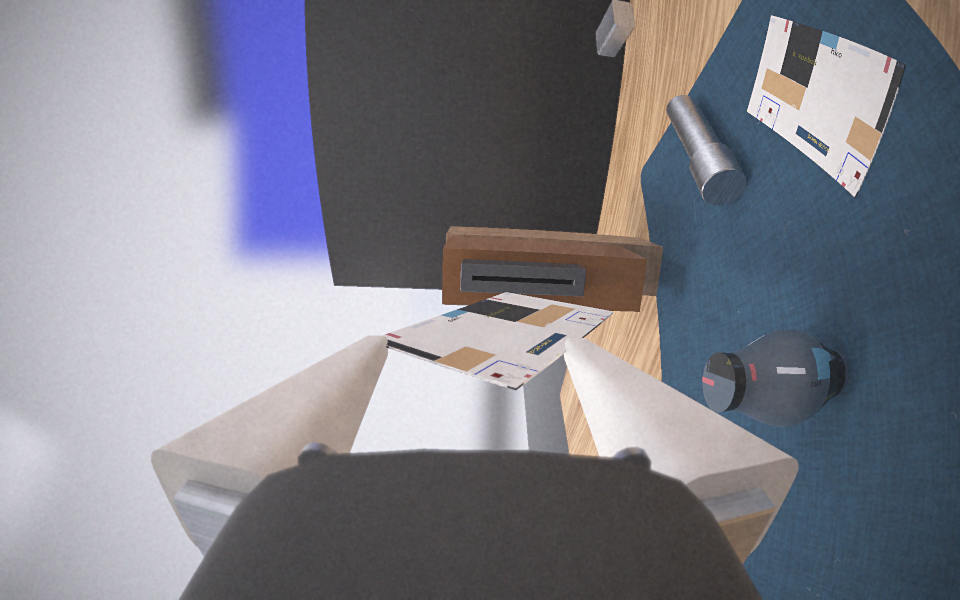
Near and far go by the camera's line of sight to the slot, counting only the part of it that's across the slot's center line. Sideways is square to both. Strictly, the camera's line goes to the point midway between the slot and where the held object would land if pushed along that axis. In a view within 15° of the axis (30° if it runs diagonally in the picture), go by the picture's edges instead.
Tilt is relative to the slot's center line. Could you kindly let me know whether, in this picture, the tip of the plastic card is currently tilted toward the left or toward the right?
The tip is tilted toward the right.
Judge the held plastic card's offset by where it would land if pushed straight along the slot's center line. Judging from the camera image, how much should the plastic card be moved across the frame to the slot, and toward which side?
9.2 mm toward the left
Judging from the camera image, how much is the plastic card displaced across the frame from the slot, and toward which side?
9.2 mm toward the right
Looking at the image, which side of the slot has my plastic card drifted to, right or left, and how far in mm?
Right, 9.2 mm
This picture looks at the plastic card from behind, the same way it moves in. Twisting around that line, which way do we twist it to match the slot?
Clockwise.
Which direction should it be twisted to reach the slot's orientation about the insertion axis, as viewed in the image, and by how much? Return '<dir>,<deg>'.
clockwise,2
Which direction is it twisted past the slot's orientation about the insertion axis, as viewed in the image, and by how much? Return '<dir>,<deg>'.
counterclockwise,2
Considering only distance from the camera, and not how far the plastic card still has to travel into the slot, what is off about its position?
It is too far from the camera
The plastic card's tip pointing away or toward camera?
away
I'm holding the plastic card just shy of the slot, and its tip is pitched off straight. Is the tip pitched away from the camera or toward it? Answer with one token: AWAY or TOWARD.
AWAY
